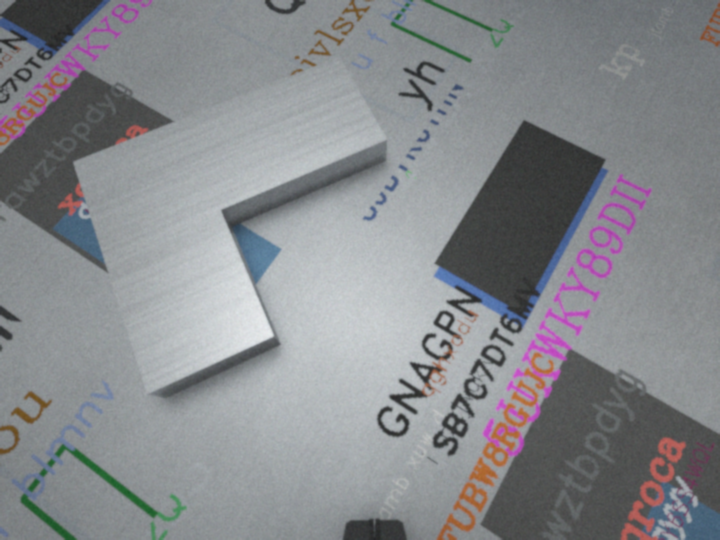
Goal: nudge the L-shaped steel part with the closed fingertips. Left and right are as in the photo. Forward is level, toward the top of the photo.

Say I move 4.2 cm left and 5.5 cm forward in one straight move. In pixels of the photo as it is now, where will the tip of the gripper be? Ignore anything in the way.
[199, 275]

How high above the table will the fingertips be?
0.5 cm

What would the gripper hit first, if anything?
The L-shaped steel part
